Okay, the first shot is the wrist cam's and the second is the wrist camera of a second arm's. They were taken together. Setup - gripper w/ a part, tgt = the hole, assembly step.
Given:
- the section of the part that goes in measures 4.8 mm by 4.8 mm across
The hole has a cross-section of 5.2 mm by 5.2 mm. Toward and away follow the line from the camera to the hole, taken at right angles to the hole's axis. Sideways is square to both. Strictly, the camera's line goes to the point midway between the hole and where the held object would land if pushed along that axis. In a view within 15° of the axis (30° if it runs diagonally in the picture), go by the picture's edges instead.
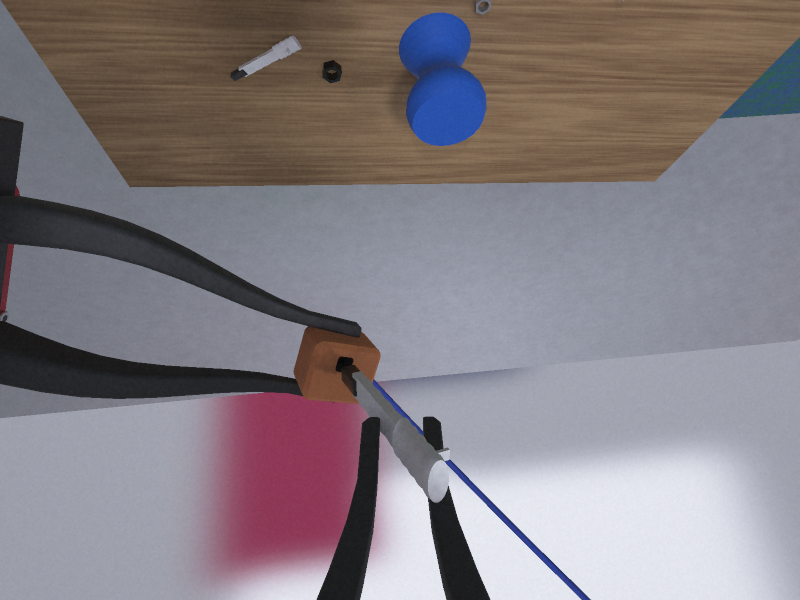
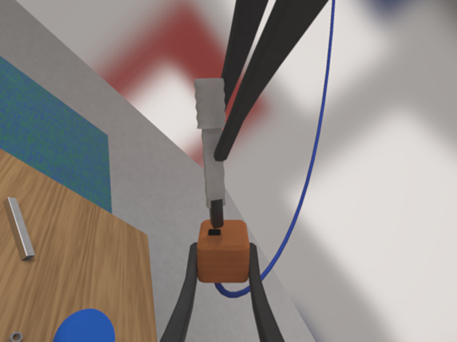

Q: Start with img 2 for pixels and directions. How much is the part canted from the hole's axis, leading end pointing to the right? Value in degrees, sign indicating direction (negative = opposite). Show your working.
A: Leading end at (217,225)
50 mm back along its center line: (210,98)
If it were straight, that would be at (217,98)
The difference has a component of 7.3 px to the left
At about 2.86 px/mm, that's 7.3 / 2.86 = 2.6 mm
Its rear end leans asin(2.6 / 50) = 3° that way, so its leading end points to the right
So: +3
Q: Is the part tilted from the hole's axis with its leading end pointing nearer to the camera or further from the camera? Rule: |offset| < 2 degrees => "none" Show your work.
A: If it were straight, the part would be seen about 61° from end-on
It's seen about 62° from end-on
Its rear end leans 62 - 61 = 1° further from the camera, so its leading end points nearer to the camera
So: none
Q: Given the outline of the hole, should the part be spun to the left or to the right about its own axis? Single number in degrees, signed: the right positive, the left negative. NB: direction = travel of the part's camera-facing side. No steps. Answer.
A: -17
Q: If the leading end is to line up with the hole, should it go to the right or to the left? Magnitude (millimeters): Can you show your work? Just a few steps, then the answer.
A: Leading end at (217,225), hole at (214,232)
Gap along the axis ≈ 2.5 mm
Pushed straight in, it lands at (217,231)
Its miss has a component of 2.7 px to the right
Scale that way ≈ 2.46 px/mm
Offset = 2.7 / 2.46 = 1.1 mm
So: 1.1 mm left
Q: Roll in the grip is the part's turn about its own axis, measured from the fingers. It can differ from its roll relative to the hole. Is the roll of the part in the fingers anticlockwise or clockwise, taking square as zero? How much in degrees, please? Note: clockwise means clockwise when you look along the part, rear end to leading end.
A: 1 degree clockwise
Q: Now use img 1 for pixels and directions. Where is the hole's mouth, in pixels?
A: (344,364)
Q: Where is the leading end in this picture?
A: (347,371)
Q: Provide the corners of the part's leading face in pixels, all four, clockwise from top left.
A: (341,367), (353,365), (353,375), (342,378)
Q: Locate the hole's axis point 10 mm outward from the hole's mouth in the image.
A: (354,379)
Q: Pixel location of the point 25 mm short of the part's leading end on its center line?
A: (378,409)
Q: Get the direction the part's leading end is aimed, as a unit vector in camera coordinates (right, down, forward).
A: [-0.42, -0.26, 0.87]
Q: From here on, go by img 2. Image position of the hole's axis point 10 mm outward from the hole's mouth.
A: (214,209)
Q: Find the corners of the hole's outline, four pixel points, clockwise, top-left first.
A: (208,228), (220,228), (220,235), (207,235)
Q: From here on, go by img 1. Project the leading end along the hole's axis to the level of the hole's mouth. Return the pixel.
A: (345,368)
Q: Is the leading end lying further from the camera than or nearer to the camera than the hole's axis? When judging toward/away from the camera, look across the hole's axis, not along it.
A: further
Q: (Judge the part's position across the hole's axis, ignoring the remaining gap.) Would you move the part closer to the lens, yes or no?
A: Yes
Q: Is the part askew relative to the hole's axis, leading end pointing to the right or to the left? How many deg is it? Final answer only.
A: 3 degrees left
